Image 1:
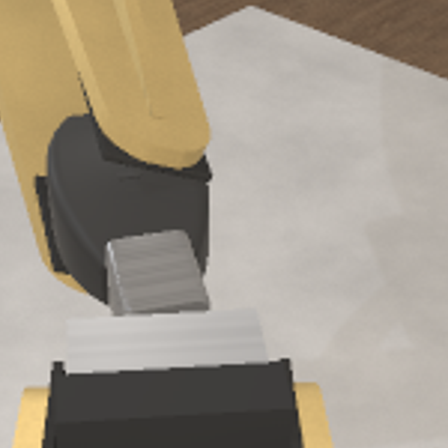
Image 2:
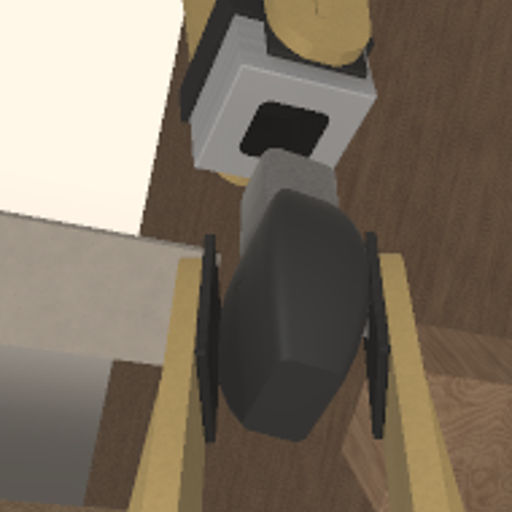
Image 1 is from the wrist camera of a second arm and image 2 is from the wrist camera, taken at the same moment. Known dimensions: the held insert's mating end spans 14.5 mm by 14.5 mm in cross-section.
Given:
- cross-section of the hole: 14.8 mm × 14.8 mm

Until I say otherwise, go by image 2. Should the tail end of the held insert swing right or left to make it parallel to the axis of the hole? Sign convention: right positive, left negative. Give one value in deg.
5

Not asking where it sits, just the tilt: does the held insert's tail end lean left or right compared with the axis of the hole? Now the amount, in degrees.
5° left

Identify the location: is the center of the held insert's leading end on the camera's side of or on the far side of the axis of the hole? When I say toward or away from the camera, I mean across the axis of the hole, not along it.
far side

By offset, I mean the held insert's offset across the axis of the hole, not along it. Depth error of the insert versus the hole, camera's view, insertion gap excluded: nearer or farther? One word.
farther

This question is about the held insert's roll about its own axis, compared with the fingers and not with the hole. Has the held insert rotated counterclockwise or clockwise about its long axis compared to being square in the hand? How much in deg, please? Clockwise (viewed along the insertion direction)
24° clockwise

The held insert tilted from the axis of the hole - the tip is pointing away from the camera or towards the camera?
away
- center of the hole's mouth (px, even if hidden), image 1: [163, 384]
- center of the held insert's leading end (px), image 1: [167, 336]
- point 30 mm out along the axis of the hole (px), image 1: [150, 272]
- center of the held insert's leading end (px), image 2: [288, 184]
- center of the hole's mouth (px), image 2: [283, 134]
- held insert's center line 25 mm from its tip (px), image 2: [290, 272]
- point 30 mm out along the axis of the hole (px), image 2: [303, 254]
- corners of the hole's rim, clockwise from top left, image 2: [262, 98], [333, 115], [304, 167], [235, 153]
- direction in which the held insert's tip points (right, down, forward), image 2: [-0.04, -0.66, 0.75]
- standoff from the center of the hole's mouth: 11.9 mm
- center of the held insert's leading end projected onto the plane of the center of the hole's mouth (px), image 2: [281, 139]
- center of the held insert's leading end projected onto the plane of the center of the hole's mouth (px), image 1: [173, 384]
